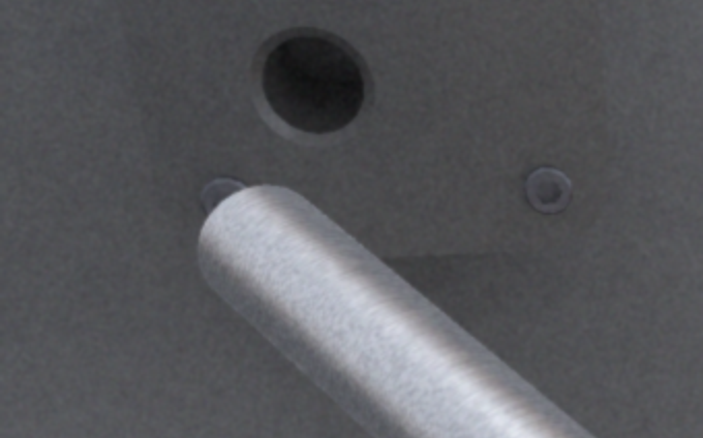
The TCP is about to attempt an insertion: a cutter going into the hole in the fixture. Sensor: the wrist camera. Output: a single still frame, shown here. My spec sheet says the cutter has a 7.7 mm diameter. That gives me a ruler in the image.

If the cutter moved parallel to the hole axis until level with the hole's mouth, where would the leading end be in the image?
(313, 87)
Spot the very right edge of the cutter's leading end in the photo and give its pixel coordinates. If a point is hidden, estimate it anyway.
(301, 222)
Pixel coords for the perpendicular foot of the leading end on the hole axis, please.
(253, 240)
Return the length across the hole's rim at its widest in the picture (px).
107
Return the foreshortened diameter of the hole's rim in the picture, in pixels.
93
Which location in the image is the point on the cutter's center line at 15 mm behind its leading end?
(386, 354)
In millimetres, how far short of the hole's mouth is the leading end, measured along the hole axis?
Unclear from nearly end-on: about 30 to 47 mm. A side view would help.
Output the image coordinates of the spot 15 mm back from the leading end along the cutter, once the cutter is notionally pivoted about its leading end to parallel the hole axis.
(223, 319)
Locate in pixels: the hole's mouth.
(312, 87)
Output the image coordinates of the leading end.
(254, 239)
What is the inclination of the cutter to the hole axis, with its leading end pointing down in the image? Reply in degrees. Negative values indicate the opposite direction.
-14
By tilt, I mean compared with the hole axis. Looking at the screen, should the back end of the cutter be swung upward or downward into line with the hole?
upward
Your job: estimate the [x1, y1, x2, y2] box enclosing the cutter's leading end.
[204, 192, 302, 285]
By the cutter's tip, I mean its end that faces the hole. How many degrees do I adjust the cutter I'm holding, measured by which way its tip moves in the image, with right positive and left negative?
30°
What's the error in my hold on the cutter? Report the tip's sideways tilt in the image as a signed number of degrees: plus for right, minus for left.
-30°
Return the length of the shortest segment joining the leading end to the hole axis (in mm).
0.1
